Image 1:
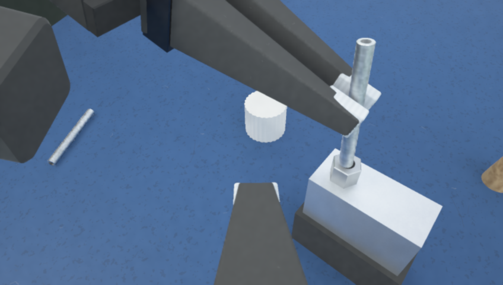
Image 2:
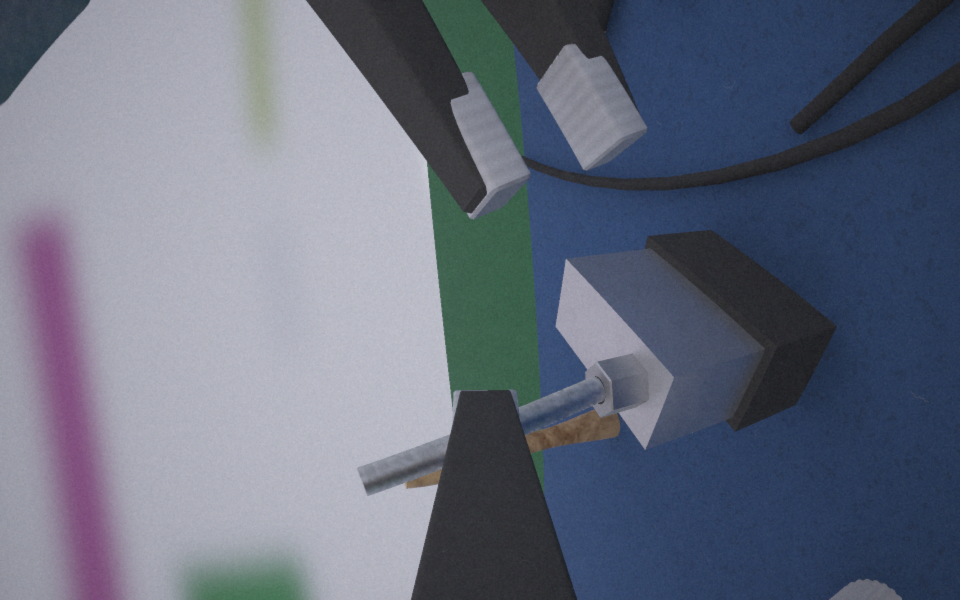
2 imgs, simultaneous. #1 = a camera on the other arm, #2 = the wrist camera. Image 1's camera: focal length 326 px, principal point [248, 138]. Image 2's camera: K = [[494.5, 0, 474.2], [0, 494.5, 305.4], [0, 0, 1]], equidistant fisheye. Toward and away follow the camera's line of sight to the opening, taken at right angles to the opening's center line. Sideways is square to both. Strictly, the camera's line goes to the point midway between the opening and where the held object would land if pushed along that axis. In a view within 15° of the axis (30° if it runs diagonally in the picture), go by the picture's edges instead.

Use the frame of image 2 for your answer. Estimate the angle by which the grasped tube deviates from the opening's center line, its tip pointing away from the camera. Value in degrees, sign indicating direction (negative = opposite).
1
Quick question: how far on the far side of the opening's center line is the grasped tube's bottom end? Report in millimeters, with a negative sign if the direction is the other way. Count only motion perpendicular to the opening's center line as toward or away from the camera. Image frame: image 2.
-1.2
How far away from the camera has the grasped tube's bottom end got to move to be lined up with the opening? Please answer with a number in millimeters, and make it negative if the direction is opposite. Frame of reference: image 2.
1.2
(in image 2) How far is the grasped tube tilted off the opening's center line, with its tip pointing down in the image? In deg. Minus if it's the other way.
-9
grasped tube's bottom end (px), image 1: [345, 162]
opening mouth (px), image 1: [347, 162]
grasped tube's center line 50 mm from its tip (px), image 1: [361, 71]
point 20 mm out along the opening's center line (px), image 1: [356, 135]
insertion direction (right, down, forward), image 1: [0.03, 0.68, 0.74]
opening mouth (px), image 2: [597, 390]
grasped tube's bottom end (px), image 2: [597, 388]
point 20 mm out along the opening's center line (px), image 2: [527, 407]
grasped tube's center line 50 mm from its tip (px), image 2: [414, 463]
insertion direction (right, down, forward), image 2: [0.95, -0.15, 0.27]
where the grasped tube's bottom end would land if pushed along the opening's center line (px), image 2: [599, 388]
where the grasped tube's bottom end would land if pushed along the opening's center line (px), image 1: [345, 163]
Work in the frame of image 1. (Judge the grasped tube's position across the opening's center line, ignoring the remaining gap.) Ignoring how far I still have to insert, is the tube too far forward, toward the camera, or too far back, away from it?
It's too far forward.
